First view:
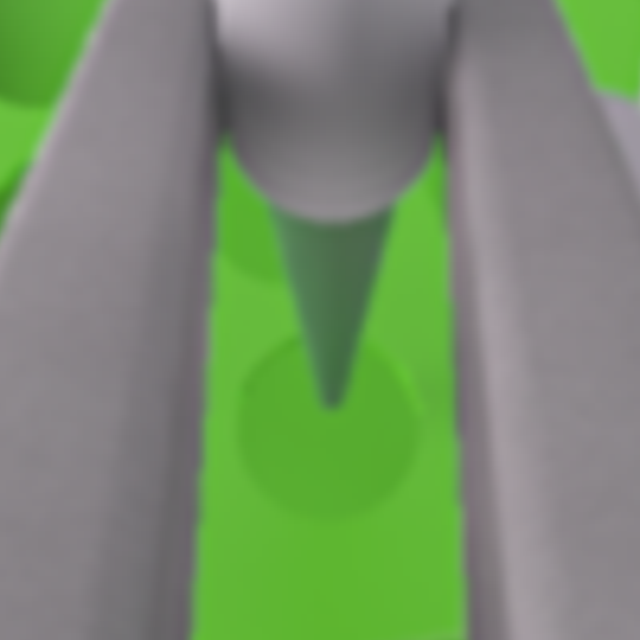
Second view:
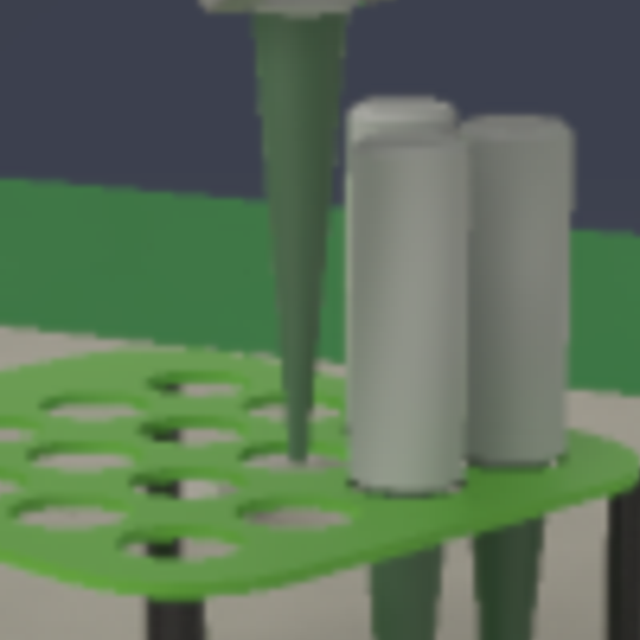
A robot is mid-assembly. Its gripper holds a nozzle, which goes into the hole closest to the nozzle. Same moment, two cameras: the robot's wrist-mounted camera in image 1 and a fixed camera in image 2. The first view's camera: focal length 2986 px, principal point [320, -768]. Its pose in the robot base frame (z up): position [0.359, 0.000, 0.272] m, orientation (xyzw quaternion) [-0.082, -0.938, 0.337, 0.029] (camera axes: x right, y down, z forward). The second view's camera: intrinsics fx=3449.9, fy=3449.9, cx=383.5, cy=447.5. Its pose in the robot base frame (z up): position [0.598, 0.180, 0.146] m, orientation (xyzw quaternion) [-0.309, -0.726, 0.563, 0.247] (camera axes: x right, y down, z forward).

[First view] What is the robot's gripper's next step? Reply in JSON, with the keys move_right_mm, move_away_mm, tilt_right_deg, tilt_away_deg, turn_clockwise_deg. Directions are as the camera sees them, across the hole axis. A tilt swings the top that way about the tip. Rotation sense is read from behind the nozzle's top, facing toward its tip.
{"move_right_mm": -0.3, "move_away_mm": -0.2, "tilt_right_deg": 0, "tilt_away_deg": 0, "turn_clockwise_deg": 0}
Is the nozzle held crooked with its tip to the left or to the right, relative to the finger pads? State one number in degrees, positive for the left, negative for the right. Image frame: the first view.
0
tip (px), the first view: [331, 395]
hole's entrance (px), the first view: [327, 424]
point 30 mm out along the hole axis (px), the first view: [328, 272]
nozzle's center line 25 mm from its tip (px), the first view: [332, 266]
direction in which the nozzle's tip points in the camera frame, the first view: [0.00, 0.64, 0.77]
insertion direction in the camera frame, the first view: [0.00, 0.64, 0.77]
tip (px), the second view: [298, 461]
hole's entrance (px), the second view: [297, 511]
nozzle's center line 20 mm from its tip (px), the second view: [299, 276]
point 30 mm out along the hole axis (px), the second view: [298, 234]
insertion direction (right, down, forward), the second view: [-0.01, 0.97, 0.24]
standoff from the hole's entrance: 5 mm
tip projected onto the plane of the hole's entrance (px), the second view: [298, 510]
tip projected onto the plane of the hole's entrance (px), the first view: [331, 420]
